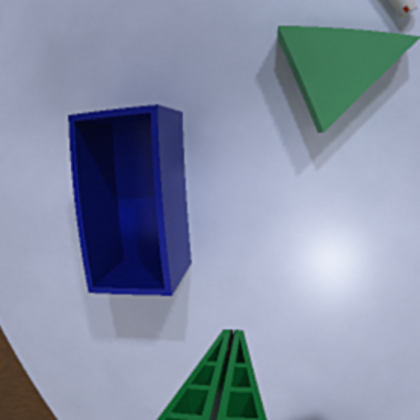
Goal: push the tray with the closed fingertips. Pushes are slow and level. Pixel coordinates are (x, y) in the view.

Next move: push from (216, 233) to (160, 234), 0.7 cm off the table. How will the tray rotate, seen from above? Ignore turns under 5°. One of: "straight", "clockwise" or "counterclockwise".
clockwise

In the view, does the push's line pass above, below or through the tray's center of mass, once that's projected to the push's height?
Below it
